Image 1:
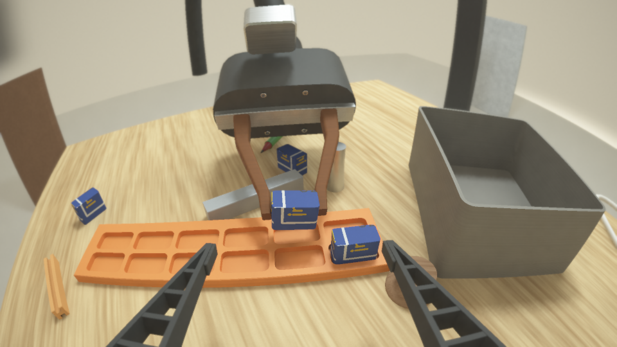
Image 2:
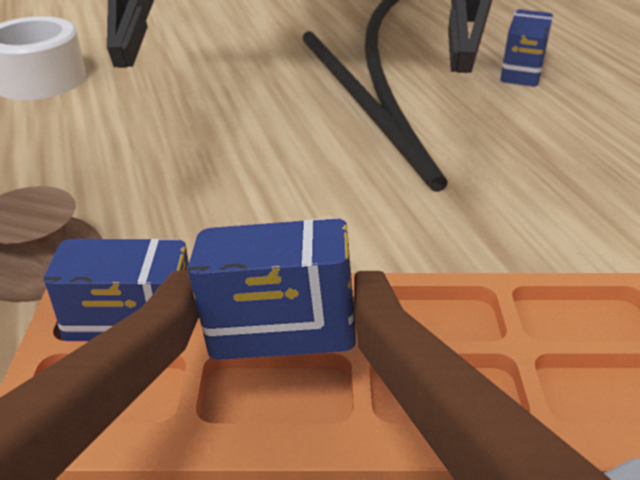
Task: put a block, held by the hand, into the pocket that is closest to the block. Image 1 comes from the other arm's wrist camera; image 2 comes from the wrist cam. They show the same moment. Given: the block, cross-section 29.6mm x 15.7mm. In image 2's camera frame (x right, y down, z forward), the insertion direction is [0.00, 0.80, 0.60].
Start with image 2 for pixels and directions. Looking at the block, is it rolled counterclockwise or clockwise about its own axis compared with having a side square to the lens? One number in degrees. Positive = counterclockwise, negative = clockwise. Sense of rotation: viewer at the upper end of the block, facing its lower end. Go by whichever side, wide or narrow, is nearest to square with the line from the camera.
-9

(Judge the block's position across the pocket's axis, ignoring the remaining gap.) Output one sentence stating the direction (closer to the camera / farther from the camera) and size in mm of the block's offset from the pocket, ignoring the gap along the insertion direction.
The block is 2.5 mm farther from the camera.

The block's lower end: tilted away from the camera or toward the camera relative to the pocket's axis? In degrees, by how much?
Toward, 6 degrees

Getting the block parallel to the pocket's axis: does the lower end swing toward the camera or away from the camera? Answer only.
Away

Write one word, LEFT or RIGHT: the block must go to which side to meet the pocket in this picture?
LEFT

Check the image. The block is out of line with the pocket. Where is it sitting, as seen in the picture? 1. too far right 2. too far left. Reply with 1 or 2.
1
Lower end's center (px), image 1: [293, 221]
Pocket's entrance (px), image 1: [296, 232]
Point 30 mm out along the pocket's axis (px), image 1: [294, 200]
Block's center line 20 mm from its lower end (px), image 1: [295, 200]
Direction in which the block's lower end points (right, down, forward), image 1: [-0.09, 0.78, 0.62]
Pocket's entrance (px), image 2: [276, 386]
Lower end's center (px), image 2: [283, 330]
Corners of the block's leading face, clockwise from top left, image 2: [216, 311], [353, 301], [356, 351], [206, 361]
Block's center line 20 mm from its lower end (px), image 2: [270, 249]
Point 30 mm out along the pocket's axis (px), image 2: [269, 281]
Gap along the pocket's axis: 14.3 mm
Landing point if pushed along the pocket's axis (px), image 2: [285, 377]
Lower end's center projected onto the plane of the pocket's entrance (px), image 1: [294, 235]

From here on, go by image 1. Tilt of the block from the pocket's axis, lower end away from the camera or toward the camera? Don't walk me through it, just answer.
Away
